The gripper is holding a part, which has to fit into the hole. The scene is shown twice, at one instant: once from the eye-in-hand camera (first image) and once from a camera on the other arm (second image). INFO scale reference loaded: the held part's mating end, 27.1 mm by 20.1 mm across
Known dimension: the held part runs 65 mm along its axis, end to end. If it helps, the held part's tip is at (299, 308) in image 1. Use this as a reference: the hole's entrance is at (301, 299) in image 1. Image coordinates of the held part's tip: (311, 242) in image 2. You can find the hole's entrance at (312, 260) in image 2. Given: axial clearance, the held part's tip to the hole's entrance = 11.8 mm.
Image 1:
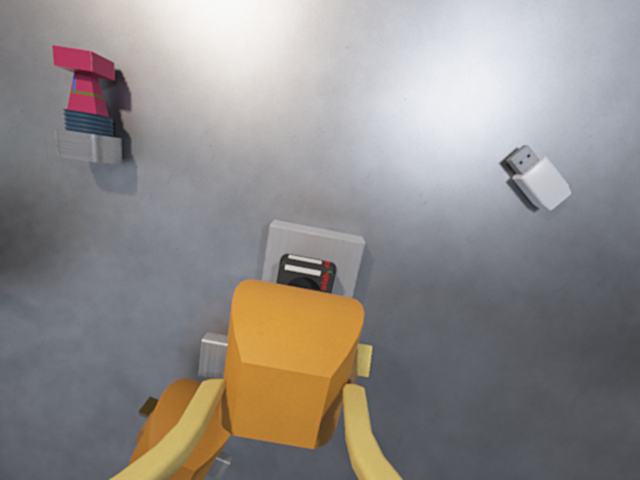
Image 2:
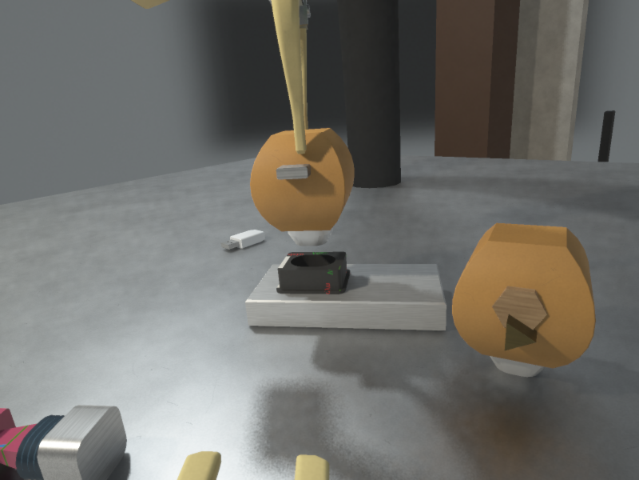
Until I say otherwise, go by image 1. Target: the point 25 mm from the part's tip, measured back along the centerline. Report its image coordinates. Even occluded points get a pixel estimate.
(294, 335)
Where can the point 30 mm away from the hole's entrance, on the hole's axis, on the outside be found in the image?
(296, 327)
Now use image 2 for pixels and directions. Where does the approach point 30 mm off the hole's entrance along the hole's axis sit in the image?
(309, 212)
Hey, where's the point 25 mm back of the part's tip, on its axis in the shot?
(307, 201)
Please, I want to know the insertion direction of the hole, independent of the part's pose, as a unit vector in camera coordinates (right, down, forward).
[0.07, 0.95, 0.31]
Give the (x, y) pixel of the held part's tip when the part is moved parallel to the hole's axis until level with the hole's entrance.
(312, 260)
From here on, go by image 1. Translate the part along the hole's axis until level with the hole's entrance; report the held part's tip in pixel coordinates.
(301, 298)
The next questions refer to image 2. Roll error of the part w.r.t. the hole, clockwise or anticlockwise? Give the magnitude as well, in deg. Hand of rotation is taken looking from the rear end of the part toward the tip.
0°
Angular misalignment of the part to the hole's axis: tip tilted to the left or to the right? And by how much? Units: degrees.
0°
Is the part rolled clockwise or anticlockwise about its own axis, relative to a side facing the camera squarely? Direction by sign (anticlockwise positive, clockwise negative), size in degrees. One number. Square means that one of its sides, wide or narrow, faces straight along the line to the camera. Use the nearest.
-12
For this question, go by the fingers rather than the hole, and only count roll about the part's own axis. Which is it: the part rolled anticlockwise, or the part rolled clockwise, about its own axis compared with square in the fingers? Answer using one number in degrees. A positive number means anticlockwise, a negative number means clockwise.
-9
